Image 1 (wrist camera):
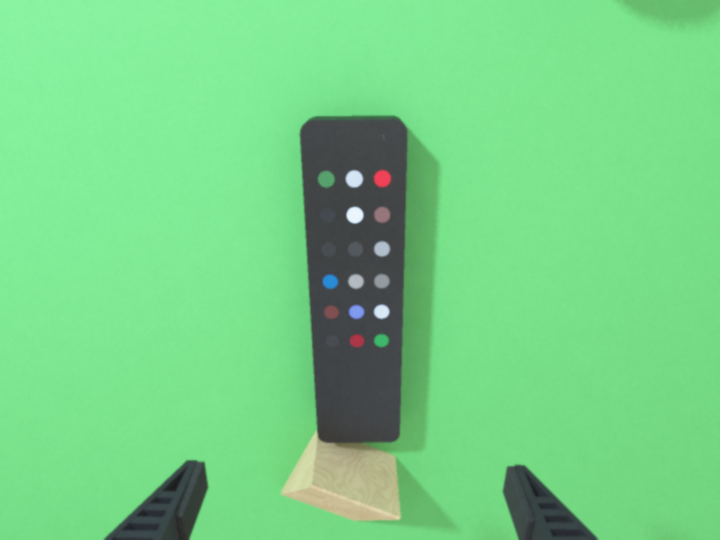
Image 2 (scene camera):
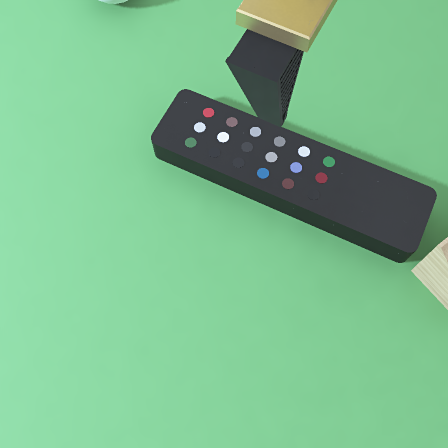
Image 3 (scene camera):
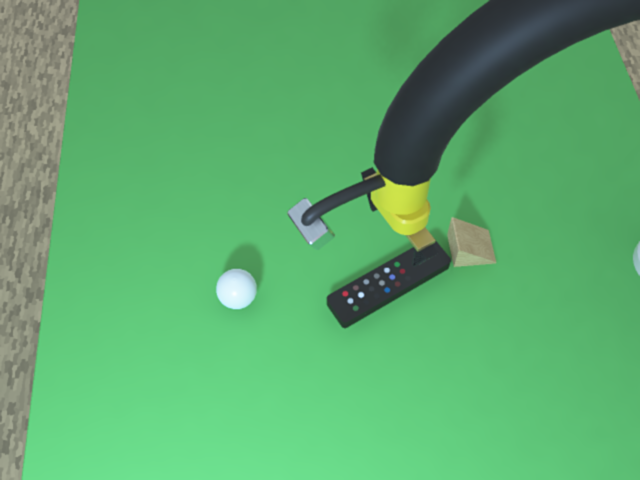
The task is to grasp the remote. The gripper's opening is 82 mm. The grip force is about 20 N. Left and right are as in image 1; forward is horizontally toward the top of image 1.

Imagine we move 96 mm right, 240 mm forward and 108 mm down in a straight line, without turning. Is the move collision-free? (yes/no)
yes
